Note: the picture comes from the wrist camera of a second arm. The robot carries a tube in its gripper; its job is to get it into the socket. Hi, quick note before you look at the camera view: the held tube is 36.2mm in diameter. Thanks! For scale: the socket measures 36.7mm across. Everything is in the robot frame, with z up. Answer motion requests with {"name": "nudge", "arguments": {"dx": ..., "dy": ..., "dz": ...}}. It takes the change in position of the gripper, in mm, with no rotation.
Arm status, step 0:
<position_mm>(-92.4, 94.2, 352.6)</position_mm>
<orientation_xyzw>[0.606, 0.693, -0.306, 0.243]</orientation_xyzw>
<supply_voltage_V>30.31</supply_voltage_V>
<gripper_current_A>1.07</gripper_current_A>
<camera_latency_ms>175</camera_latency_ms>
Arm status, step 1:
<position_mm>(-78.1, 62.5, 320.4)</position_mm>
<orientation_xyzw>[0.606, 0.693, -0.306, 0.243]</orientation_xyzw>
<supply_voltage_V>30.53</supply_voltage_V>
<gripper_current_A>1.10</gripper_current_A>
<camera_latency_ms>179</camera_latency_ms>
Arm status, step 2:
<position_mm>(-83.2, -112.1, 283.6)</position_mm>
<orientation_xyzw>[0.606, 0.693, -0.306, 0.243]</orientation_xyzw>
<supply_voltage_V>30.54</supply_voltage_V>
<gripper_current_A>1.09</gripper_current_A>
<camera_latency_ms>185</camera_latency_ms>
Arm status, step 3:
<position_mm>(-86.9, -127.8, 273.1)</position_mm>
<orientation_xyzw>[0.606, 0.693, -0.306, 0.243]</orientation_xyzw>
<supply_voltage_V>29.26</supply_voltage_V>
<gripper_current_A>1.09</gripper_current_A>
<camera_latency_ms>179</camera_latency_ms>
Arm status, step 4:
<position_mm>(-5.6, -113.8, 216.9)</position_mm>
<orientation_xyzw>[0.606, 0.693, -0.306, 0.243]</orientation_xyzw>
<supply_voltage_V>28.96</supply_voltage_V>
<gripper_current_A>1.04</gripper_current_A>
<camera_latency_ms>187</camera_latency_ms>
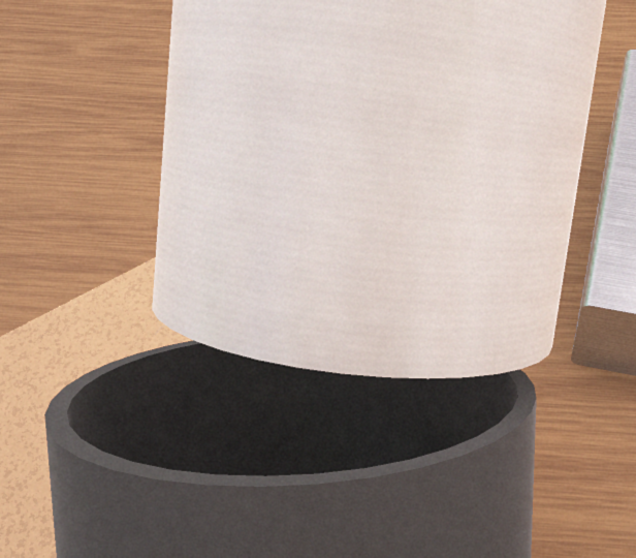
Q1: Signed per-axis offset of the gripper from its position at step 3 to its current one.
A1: (81.3, 14.0, -56.2)
